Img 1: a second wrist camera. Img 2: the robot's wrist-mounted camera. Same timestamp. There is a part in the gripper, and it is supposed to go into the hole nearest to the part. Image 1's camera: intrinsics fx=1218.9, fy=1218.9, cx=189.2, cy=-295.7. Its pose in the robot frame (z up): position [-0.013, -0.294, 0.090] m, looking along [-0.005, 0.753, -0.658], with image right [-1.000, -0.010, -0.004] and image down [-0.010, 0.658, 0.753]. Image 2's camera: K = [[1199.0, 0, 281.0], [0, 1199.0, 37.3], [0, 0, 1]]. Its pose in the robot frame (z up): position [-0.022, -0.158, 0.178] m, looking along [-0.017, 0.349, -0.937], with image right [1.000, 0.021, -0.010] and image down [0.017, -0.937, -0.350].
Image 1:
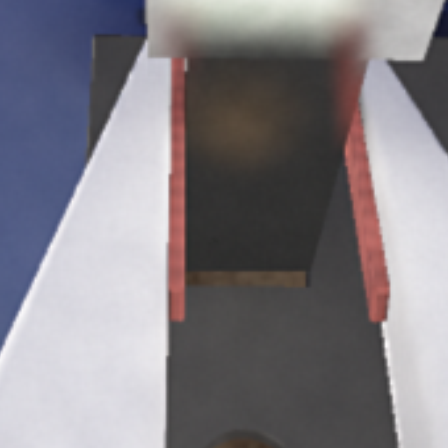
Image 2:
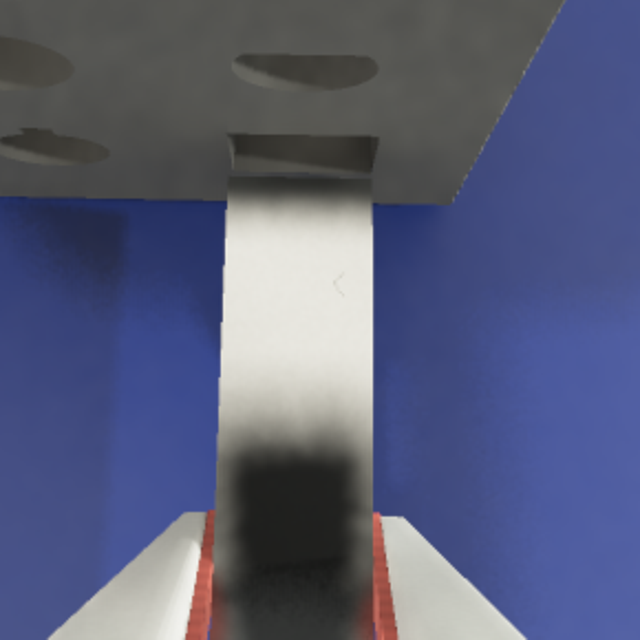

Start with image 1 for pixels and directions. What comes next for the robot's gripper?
It's lined up and straight, so slide it straight in.

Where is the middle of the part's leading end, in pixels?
[244, 205]

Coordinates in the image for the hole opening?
[240, 216]

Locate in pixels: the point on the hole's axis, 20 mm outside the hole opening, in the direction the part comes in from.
[247, 162]

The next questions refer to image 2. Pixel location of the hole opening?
[302, 154]

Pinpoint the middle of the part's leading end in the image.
[299, 193]

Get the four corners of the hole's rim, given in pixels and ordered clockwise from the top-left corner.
[226, 133], [380, 136], [370, 173], [233, 171]

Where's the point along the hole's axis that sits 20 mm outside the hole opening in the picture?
[300, 317]

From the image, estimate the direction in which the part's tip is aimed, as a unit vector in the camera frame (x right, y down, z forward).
[0.02, -0.94, 0.35]

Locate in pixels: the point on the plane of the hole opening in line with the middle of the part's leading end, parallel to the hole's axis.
[300, 154]

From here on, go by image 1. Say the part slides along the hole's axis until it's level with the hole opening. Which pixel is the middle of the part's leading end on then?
[243, 218]
